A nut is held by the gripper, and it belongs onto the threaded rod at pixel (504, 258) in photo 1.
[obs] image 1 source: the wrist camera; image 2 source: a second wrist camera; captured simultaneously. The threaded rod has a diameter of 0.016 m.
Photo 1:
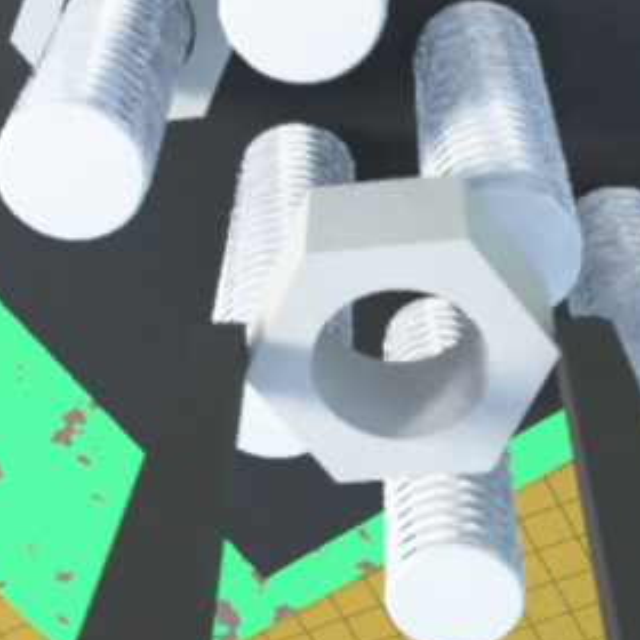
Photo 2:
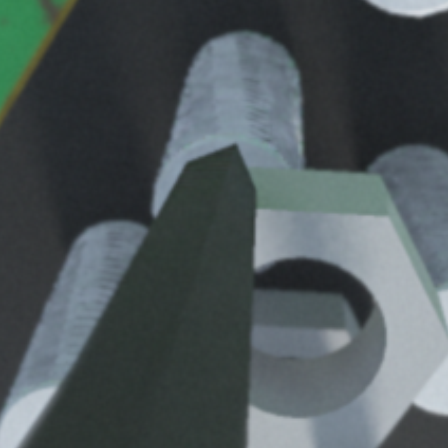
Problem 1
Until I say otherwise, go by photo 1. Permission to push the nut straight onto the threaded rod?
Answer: Not yet. Move the nut 1.08 cm right and 0.28 cm to the near side. Then guide it straight on.
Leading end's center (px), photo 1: [398, 291]
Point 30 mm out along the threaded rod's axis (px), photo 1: [530, 437]
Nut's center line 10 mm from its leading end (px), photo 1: [399, 345]
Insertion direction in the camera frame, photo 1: [0.07, -0.44, 0.90]
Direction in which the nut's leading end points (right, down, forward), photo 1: [0.07, -0.44, 0.90]
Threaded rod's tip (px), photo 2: [228, 208]
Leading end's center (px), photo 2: [298, 286]
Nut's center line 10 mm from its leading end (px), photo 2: [298, 324]
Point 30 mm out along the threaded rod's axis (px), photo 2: [212, 324]
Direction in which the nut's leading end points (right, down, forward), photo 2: [0.00, -0.34, 0.94]
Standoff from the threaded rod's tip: 0.02 cm
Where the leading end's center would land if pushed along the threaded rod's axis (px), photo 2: [298, 285]
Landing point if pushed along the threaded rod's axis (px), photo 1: [398, 291]
